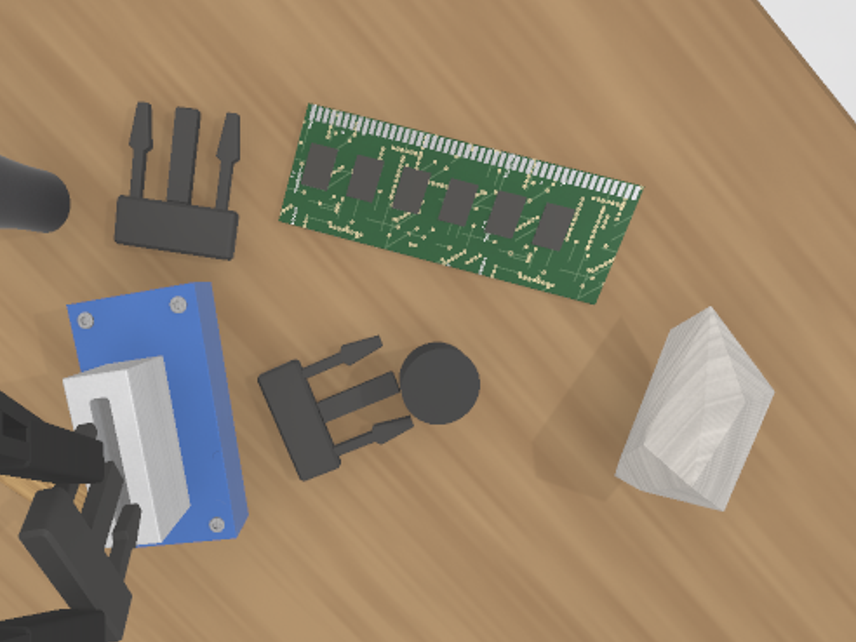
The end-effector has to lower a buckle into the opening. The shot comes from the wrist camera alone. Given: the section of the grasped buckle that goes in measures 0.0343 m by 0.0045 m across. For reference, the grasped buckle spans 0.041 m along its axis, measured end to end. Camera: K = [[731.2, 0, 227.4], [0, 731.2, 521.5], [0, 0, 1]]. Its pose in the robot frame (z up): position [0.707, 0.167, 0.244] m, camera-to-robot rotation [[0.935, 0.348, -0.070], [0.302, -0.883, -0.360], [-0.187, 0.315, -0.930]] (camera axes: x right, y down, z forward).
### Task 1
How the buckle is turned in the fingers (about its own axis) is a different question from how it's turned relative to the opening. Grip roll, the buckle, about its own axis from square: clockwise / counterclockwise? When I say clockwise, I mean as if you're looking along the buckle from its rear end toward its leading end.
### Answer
Counterclockwise
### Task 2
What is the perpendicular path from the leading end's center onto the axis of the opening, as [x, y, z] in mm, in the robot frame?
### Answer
[-3.2, -2.2, 0.0]
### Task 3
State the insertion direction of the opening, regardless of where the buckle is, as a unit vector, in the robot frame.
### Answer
[0.00, 0.00, -1.00]
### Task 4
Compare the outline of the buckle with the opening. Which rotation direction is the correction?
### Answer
Clockwise
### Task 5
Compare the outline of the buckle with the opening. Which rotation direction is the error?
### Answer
Counterclockwise
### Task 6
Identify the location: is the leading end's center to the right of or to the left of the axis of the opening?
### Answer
Right
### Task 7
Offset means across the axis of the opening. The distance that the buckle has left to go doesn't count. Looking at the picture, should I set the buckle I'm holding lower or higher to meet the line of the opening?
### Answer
lower
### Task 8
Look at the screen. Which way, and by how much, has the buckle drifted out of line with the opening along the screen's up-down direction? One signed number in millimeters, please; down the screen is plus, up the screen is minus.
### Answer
-1.1 mm
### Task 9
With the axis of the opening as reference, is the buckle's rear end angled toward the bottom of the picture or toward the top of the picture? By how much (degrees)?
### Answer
Down, 26°
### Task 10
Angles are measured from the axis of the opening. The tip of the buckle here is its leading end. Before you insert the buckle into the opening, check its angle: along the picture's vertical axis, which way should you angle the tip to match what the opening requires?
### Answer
Down
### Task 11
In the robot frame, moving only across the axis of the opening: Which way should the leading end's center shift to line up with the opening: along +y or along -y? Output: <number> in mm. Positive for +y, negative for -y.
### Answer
-2.2
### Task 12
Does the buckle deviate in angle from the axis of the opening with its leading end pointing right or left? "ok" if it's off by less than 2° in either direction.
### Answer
Left
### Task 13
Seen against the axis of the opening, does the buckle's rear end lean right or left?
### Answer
Right
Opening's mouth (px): [112, 463]
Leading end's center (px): [111, 470]
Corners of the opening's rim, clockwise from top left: [88, 399], [108, 396], [135, 524], [116, 526]
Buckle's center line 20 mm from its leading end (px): [93, 526]
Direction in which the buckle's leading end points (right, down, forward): [0.09, -0.71, 0.70]
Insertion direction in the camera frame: [0.19, -0.32, 0.93]
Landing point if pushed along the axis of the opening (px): [125, 460]
